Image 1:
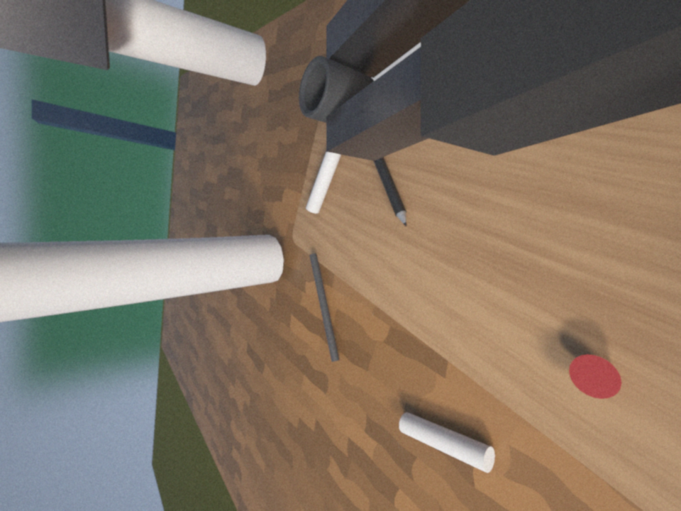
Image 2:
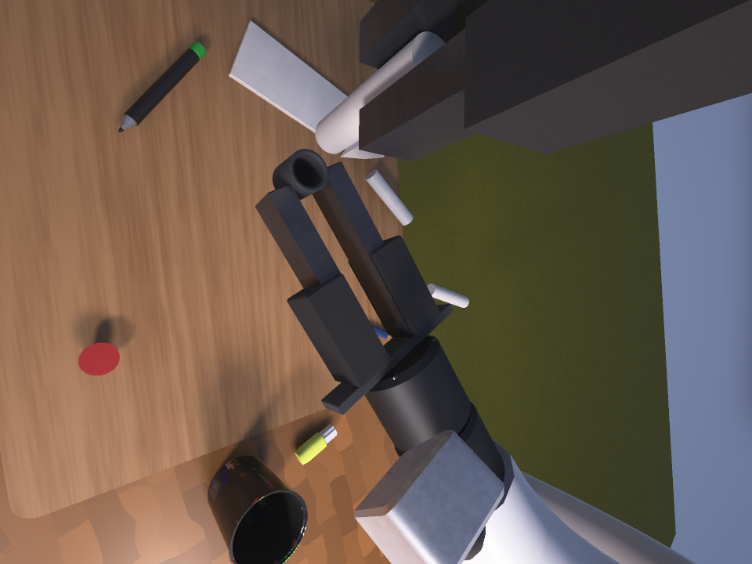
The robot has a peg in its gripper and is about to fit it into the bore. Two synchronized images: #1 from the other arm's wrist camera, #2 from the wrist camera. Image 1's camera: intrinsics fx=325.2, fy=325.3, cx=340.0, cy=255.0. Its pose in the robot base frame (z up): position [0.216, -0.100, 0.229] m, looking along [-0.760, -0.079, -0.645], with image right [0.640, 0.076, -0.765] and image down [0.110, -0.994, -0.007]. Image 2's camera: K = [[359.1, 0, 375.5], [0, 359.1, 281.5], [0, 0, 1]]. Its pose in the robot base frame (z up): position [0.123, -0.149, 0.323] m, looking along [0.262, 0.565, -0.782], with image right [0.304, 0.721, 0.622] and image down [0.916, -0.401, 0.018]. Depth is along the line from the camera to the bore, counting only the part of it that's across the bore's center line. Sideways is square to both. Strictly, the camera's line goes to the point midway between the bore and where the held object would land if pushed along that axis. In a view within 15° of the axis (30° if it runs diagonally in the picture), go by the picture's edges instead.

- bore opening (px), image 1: [312, 87]
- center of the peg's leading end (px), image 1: [256, 61]
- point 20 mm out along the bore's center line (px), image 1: [262, 69]
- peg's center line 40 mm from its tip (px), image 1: [125, 24]
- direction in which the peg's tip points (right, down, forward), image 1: [0.79, -0.09, 0.60]
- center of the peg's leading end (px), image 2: [331, 136]
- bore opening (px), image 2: [309, 170]
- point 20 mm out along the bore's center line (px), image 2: [329, 157]
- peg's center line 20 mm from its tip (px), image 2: [351, 121]
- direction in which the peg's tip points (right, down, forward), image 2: [-0.53, -0.03, 0.85]
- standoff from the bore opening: 18.8 mm
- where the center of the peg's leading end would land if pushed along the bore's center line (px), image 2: [313, 149]
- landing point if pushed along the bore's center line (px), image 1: [301, 77]
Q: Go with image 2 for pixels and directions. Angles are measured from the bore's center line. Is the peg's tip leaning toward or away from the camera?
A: It's leaning away from the camera.
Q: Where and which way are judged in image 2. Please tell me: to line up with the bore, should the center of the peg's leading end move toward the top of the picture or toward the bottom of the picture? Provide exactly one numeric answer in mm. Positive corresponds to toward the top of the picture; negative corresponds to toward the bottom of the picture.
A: -7.1
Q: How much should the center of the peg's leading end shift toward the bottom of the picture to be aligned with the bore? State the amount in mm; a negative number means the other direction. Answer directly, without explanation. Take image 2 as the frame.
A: 7.1
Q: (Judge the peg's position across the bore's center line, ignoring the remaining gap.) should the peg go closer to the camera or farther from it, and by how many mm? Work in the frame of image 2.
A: closer to the camera, 8.6 mm
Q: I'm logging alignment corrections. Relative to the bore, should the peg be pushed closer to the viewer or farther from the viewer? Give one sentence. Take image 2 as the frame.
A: It should be pushed closer to the viewer.
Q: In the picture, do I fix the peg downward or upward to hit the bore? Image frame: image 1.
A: Fix it downward in the picture.
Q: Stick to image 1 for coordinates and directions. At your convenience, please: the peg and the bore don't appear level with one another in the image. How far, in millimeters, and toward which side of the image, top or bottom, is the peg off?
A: Toward the top, 1.7 mm
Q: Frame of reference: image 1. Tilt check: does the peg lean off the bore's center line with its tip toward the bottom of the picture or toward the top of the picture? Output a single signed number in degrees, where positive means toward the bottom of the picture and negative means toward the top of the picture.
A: -4
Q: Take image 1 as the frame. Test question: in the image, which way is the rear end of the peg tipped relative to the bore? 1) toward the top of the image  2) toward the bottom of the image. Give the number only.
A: 2
